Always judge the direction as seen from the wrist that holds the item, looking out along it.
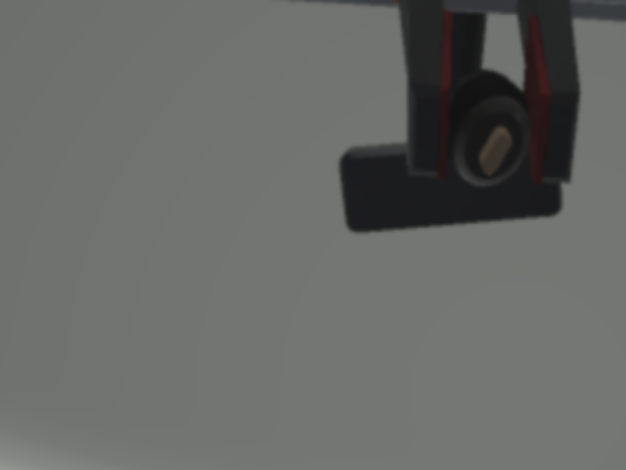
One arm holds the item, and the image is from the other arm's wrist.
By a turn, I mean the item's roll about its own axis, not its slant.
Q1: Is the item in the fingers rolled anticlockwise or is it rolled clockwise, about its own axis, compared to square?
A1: Anticlockwise
